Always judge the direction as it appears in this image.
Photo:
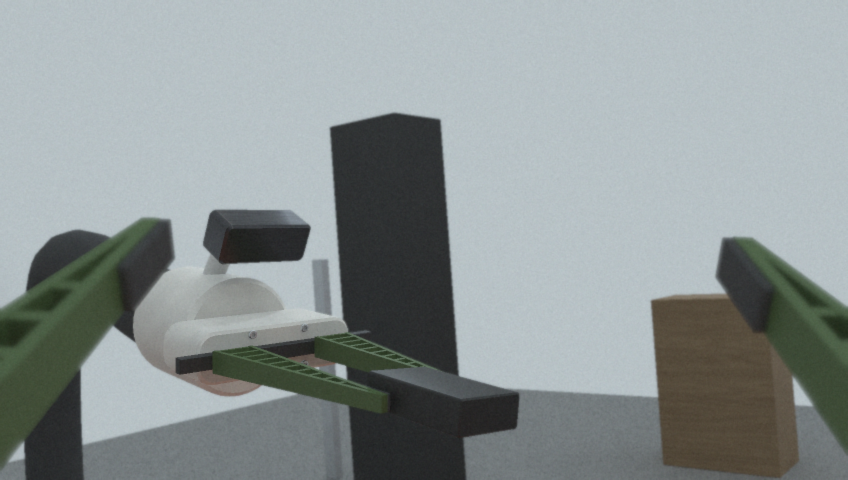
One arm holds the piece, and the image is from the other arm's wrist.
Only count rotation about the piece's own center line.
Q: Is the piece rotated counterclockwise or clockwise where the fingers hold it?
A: clockwise
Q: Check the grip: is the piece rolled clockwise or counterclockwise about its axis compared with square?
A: clockwise
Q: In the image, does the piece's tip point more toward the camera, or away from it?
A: toward
